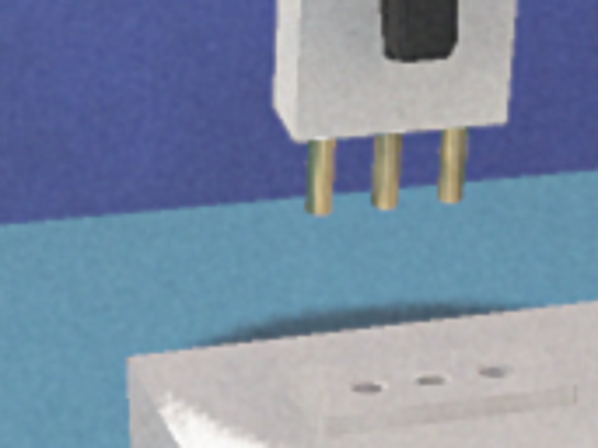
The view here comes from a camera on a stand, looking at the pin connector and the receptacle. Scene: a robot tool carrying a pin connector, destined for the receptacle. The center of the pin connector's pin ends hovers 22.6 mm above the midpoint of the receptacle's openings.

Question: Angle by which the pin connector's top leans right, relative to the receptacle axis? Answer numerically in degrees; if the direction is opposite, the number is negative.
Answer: 4
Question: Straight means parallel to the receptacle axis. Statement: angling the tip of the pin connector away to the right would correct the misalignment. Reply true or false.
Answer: true
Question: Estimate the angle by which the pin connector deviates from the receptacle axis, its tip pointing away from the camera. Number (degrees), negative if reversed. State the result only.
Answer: 11
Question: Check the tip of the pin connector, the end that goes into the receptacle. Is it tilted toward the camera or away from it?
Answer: Away from it
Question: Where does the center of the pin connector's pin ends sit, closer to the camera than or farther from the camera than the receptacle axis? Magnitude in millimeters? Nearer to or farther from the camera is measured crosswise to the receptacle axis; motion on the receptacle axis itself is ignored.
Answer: closer, 1.9 mm
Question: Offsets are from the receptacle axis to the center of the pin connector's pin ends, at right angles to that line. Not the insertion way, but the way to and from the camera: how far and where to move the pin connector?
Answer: 1.9 mm farther from the camera
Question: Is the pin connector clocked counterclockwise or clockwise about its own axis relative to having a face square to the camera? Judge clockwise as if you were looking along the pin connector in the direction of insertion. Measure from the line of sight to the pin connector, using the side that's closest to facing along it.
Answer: counterclockwise
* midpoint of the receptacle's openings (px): (431, 377)
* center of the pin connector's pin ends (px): (384, 203)
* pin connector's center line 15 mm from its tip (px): (391, 87)
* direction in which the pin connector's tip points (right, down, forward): [-0.04, 0.87, 0.49]
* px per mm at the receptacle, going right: 8.4
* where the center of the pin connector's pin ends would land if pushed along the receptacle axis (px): (387, 384)
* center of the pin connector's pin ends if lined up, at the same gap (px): (429, 197)
